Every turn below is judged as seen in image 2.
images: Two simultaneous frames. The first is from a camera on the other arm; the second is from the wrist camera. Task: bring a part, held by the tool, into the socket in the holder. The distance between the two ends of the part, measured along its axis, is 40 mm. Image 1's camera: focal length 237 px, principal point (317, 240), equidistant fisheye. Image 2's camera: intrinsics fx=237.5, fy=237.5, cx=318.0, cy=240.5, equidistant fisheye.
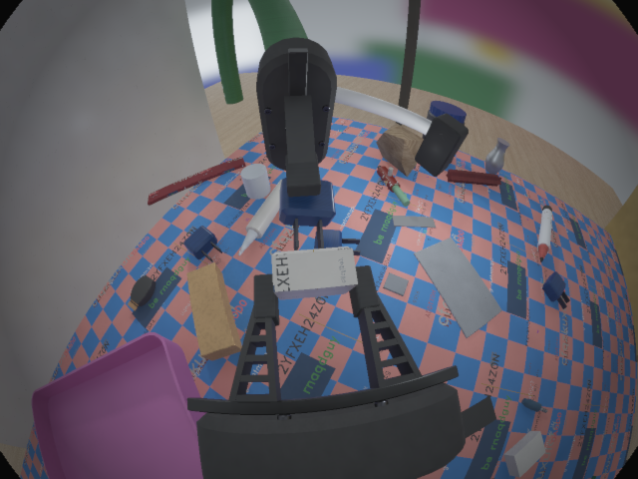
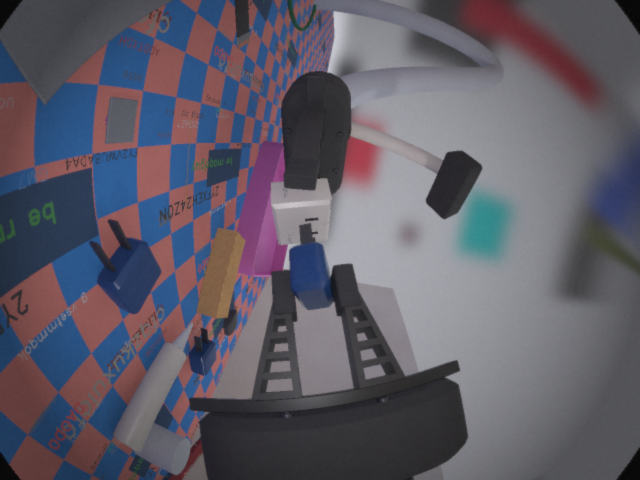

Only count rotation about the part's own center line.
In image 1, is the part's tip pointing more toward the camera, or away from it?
Toward
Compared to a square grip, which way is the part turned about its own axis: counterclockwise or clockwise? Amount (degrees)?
Counterclockwise, 11°
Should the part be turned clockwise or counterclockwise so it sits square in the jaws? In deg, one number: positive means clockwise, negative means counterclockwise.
11
